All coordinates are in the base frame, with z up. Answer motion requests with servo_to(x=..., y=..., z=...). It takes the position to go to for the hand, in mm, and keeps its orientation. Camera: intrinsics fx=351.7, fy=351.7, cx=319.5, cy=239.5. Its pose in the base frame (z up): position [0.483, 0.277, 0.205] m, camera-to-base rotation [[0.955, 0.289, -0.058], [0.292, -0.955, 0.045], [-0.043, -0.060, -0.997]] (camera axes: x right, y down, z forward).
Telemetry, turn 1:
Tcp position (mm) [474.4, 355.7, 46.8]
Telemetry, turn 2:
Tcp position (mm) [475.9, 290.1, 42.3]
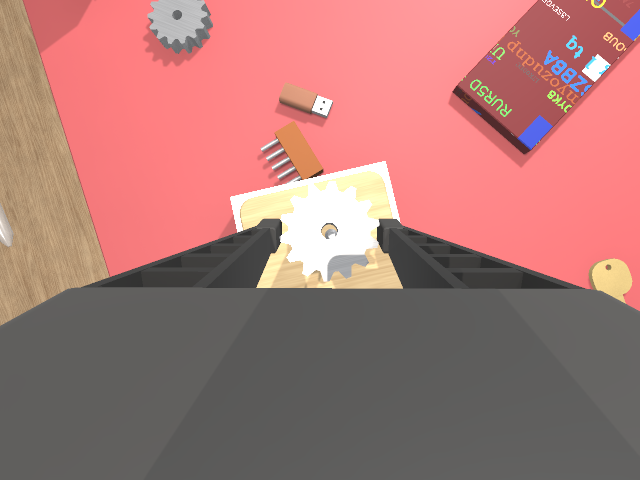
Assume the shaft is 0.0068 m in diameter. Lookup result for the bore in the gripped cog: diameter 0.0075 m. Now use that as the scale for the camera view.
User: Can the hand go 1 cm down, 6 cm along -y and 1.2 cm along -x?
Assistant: servo_to(x=463.9, y=230.1, z=32.3)

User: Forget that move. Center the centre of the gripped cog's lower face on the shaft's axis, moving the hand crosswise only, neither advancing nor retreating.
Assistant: servo_to(x=476.7, y=290.3, z=42.3)
